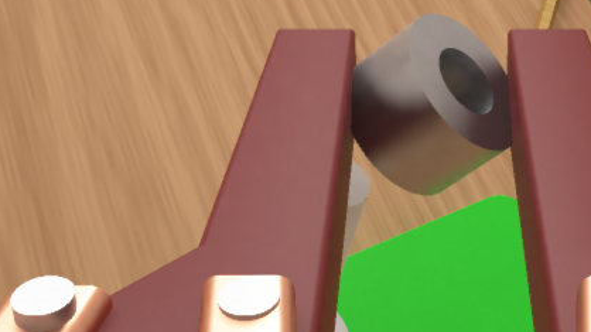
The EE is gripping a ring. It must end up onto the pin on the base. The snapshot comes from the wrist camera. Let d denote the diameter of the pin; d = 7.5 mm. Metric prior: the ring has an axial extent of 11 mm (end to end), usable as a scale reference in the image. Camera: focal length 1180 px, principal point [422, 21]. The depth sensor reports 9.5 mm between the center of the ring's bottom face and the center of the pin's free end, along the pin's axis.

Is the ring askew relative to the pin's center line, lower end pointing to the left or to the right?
left

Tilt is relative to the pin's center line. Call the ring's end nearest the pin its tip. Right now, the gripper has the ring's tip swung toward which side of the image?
Left

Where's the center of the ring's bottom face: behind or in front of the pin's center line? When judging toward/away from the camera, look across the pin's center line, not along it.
behind

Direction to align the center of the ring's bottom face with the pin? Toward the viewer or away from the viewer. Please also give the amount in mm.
toward, 2 mm

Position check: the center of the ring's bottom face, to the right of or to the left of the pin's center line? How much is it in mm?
right, 5 mm
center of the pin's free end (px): [338, 181]
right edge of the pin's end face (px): [369, 191]
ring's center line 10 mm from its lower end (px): [461, 84]
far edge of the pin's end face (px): [346, 158]
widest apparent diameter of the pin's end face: 64 px
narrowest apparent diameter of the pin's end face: 49 px
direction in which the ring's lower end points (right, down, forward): [-0.69, 0.53, 0.50]
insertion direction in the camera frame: [-0.24, 0.72, 0.65]
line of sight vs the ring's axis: 56°
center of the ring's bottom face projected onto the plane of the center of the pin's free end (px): [380, 181]
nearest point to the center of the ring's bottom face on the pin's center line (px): [355, 127]
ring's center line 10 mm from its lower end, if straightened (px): [420, 66]
